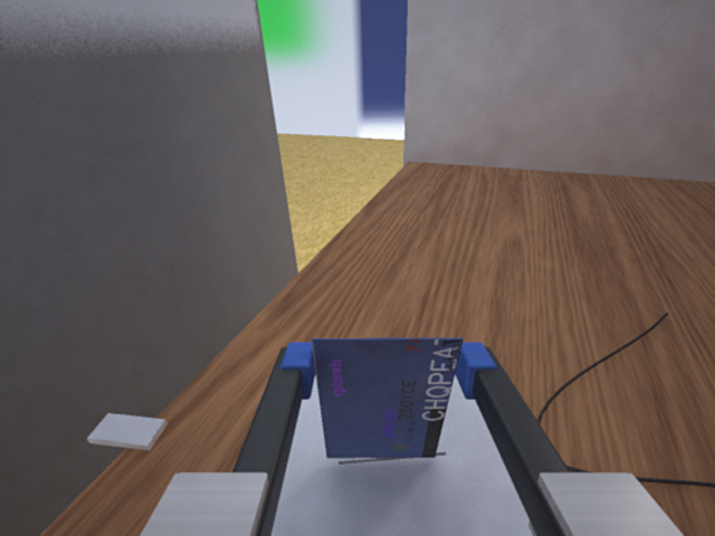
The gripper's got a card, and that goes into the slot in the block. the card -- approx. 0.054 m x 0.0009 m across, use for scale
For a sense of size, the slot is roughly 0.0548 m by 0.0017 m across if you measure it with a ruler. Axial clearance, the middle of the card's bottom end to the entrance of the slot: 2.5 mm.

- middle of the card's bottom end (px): x=380, y=457
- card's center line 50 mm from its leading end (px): x=384, y=398

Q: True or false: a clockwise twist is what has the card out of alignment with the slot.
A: True

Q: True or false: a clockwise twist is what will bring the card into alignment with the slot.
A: False
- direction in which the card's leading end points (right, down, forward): [0.01, 0.80, 0.60]

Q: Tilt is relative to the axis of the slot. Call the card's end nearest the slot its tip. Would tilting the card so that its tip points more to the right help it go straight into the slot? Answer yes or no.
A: yes

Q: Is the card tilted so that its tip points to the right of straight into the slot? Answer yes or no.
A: no
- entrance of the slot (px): x=392, y=458

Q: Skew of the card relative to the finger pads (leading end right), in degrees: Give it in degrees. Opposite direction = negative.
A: +0.5

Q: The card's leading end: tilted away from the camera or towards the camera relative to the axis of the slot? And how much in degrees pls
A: away, 4.4°
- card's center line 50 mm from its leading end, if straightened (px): x=380, y=390

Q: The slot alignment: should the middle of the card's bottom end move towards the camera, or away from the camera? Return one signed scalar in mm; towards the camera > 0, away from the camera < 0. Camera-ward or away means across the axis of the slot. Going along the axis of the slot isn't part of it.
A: -1

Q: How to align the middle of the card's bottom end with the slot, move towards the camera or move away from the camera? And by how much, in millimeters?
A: away, 1 mm
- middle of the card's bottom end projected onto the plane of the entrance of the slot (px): x=380, y=460
